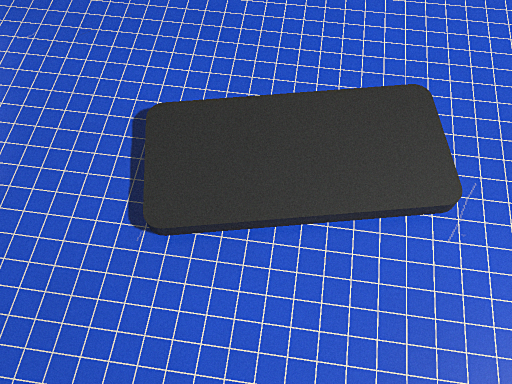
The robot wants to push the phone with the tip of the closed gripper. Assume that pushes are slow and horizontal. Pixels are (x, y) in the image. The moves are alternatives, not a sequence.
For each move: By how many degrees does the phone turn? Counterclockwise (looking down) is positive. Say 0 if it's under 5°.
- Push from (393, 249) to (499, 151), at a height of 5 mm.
11
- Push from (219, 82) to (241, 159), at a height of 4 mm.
25
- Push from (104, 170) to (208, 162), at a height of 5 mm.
0
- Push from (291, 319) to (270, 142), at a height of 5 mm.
-25
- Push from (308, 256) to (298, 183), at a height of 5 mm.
0
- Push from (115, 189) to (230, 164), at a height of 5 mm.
0
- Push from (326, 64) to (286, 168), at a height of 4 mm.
0
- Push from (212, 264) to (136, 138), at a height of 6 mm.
-32
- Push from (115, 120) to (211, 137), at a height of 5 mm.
0
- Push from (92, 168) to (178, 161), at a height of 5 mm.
0
